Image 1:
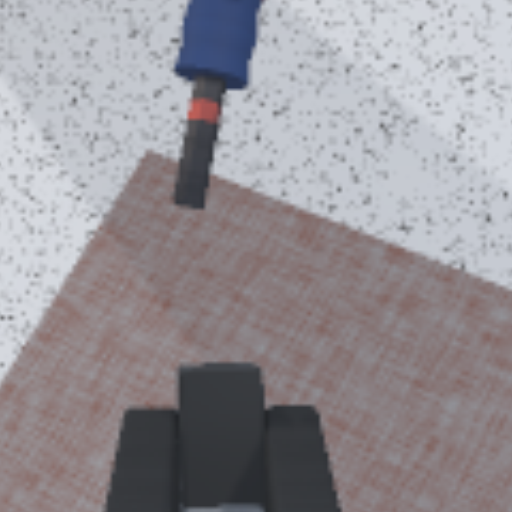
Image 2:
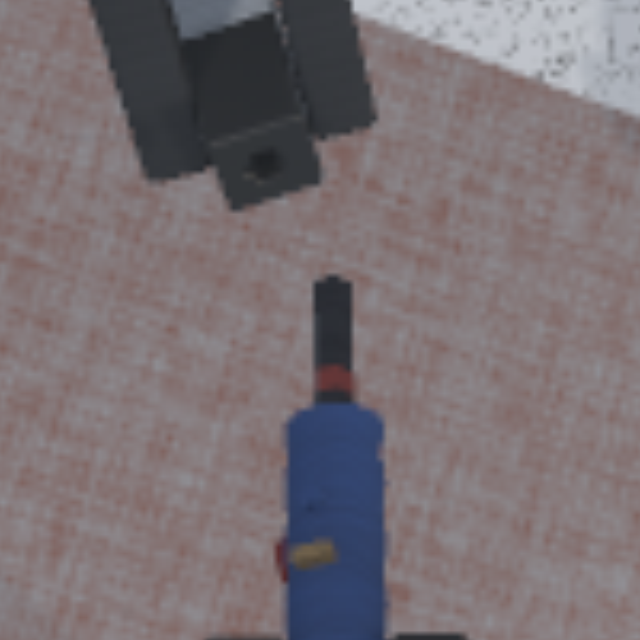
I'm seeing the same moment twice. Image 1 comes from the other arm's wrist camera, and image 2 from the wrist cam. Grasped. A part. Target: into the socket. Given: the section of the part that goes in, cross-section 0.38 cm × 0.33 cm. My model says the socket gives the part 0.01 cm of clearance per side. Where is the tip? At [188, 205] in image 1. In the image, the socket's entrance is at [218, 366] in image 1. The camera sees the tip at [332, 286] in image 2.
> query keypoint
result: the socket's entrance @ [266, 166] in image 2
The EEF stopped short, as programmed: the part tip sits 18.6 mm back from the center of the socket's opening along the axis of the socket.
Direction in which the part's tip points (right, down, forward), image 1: [-0.18, 0.98, -0.02]
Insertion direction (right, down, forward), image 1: [0.02, 0.99, 0.13]
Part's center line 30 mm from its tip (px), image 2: [335, 583]
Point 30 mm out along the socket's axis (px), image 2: [324, 393]
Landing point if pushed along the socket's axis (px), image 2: [295, 150]
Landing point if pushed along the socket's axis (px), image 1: [192, 367]
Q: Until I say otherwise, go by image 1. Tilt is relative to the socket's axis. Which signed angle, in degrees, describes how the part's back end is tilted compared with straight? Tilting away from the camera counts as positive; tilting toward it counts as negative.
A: +8°
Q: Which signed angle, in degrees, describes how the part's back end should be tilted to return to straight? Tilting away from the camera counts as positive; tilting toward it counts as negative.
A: -8°
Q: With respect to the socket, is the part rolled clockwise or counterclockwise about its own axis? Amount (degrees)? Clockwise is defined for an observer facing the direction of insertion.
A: Can't tell exactly from this view: probably between 1 degree clockwise and 47 degrees counterclockwise. A closer look or another angle would help.
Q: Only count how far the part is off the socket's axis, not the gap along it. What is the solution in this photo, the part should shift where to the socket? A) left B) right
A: B
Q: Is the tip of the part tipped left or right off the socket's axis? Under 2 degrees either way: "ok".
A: Left
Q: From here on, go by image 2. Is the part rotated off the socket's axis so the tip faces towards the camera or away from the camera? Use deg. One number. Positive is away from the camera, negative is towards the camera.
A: -8
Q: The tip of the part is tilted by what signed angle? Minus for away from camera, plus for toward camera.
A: +8°
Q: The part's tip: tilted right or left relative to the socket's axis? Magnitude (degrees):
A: Right, 12 degrees
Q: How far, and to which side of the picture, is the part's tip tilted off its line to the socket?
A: 12° to the right
